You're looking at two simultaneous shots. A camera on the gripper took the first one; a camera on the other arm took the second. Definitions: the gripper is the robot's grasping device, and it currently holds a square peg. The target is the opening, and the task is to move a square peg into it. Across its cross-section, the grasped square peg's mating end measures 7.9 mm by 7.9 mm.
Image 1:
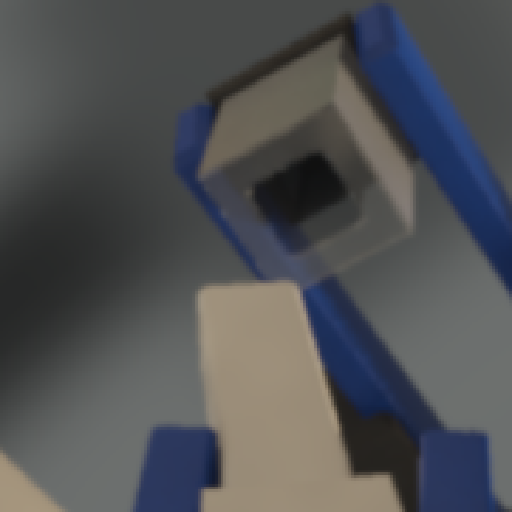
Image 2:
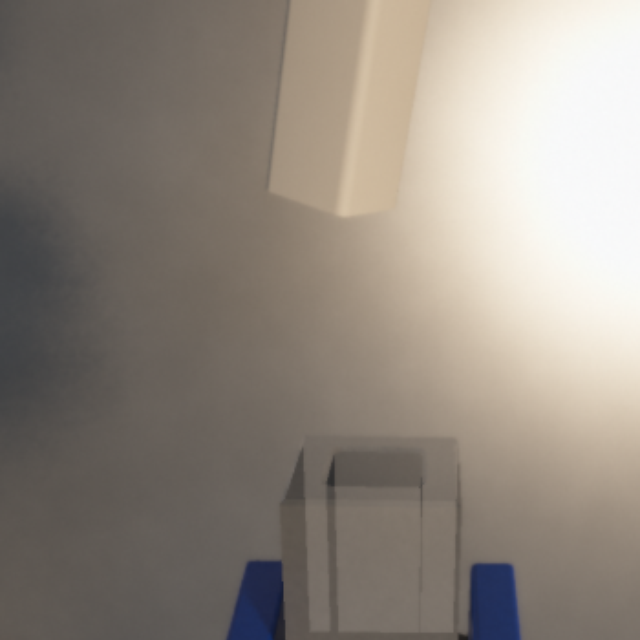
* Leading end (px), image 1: x=249, y=329
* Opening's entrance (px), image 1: x=305, y=205
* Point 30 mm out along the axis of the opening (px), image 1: x=281, y=356
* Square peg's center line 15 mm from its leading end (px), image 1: x=267, y=418
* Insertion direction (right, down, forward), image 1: [0.01, -0.41, 0.91]
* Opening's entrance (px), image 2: x=376, y=465
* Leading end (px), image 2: x=331, y=198
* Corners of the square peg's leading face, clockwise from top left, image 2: x=261, y=188, x=322, y=181, x=399, y=207, x=342, y=217
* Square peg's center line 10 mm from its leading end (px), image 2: x=350, y=67
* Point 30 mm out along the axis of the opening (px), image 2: x=373, y=105
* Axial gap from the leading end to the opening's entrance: 22.9 mm
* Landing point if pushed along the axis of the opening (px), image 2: x=337, y=463
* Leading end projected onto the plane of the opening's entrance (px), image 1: x=272, y=218

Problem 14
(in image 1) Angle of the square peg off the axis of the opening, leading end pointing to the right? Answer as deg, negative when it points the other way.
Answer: -10.0

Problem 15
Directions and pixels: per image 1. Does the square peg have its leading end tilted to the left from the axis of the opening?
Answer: Yes

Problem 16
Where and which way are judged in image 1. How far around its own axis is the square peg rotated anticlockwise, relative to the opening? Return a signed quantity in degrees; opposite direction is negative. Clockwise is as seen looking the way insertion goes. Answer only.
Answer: -30.5

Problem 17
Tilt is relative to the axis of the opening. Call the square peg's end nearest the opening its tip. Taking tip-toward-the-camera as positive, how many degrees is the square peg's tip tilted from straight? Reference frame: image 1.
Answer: -3.6 degrees

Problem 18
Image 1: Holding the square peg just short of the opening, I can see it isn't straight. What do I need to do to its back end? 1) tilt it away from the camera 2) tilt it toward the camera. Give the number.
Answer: 1

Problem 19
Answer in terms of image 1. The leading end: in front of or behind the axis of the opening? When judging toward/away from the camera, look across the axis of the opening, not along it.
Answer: Behind

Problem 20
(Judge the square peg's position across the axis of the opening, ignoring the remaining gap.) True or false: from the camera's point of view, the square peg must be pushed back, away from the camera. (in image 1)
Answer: False

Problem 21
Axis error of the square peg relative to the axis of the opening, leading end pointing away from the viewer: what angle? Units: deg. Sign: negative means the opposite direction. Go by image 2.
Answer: 4.7

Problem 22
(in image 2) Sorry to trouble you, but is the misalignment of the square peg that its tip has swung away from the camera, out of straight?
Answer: Yes

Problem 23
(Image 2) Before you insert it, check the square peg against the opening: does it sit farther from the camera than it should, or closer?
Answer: Farther

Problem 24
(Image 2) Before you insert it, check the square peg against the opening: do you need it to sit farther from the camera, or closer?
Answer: Closer
